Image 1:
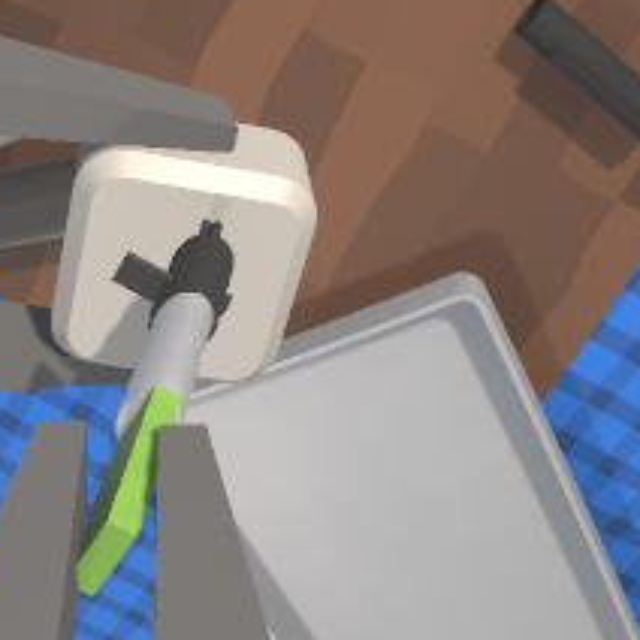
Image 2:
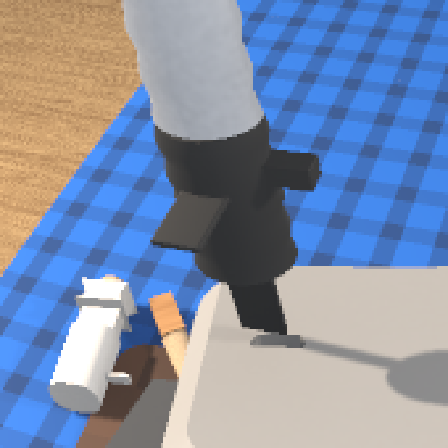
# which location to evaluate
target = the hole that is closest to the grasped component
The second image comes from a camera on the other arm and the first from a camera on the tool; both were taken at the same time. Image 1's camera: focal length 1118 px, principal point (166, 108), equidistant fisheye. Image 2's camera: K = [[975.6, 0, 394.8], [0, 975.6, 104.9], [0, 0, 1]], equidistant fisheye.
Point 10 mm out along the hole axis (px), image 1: (207, 281)
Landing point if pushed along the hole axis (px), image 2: (267, 335)
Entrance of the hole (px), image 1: (205, 237)
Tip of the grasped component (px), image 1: (212, 235)
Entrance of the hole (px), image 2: (278, 340)
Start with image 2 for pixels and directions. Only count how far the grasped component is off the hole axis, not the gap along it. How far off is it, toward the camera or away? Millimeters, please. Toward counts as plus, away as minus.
-0.8 mm
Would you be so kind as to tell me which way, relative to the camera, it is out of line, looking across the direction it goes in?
Away from the camera
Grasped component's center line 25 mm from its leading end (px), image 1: (180, 330)
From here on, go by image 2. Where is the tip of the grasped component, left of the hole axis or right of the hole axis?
Left
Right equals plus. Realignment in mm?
1.0 mm
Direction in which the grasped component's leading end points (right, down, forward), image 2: [0.10, 0.79, 0.60]
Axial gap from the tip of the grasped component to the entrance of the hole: 1.1 mm
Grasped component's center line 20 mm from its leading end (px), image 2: (218, 156)
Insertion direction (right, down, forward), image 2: [0.00, 0.90, 0.45]
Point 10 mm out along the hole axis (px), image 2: (270, 249)
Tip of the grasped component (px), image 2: (266, 326)
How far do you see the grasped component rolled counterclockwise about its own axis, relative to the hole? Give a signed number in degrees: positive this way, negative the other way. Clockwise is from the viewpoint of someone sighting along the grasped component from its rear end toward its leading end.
-16
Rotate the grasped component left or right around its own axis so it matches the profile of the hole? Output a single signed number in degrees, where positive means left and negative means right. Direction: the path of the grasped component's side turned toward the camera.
-16
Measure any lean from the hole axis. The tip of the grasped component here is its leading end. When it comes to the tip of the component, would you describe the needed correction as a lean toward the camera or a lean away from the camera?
Toward
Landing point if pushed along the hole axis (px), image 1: (212, 230)
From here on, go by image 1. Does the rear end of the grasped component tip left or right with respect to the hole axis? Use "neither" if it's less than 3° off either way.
Left
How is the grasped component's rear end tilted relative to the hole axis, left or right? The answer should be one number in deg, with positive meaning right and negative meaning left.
-9
